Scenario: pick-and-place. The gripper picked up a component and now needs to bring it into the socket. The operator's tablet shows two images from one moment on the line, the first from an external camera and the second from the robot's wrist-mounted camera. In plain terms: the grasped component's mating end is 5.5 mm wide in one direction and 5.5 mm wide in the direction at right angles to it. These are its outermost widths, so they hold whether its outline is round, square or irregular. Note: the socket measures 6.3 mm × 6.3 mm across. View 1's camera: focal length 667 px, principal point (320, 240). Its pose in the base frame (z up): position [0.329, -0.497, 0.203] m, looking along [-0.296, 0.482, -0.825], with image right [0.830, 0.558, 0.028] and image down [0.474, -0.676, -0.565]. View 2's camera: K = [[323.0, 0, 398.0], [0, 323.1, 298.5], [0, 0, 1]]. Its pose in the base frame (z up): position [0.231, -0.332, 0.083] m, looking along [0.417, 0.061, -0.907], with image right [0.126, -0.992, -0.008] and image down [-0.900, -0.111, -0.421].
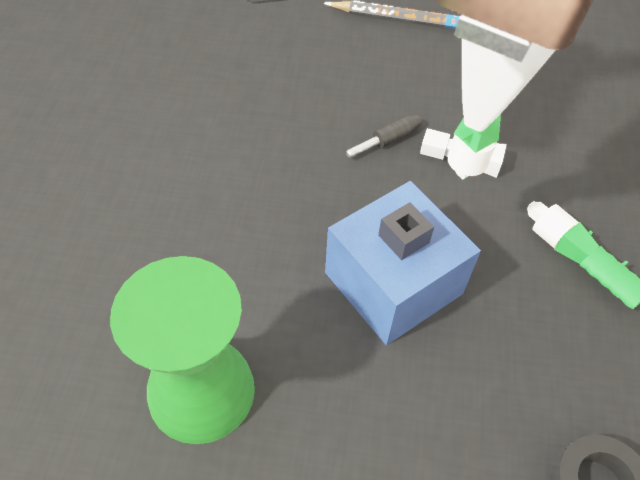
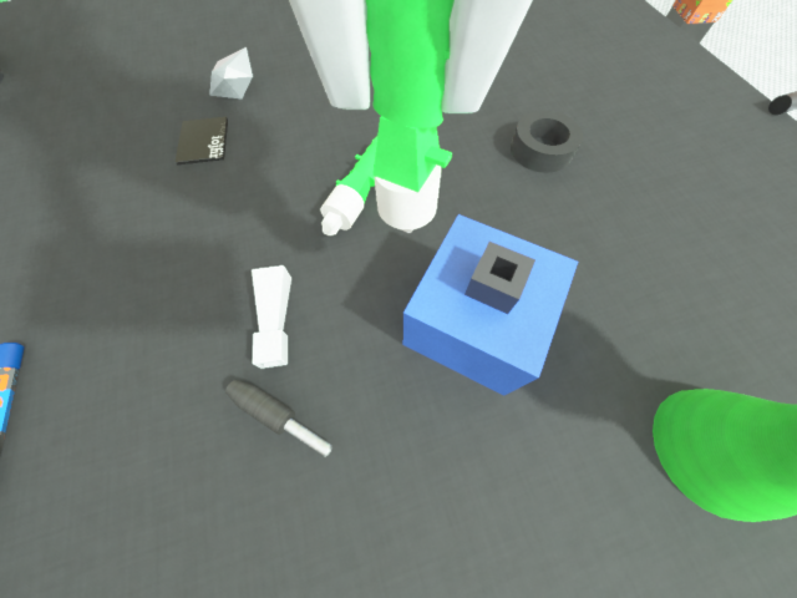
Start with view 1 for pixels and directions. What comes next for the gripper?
Move the component 15 mm left and 25 mm to the near side. Then push it straight in.

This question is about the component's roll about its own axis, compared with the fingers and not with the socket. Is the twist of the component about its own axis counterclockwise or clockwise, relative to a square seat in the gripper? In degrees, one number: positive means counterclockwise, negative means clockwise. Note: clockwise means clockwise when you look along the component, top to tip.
-26

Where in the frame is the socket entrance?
(407, 222)

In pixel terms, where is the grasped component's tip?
(462, 175)

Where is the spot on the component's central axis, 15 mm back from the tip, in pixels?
(472, 148)

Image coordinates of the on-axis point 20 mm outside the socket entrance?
(415, 188)

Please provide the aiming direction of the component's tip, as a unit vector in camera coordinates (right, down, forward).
[-0.05, 0.57, 0.82]

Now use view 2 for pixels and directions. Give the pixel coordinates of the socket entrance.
(503, 268)

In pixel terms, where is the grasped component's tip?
(406, 227)

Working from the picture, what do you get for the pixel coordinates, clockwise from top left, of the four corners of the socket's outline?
(497, 256), (518, 264), (510, 282), (489, 273)

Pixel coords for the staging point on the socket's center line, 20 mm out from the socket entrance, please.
(529, 223)

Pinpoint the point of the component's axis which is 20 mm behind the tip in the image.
(406, 171)

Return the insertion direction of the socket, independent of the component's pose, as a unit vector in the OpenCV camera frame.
[0.01, 0.42, 0.91]

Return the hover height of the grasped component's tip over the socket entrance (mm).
5

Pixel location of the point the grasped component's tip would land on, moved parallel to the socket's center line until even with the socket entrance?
(406, 237)

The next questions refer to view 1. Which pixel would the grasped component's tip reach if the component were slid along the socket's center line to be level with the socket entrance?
(460, 183)

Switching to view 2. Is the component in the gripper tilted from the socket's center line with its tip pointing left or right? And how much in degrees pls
1 degree right
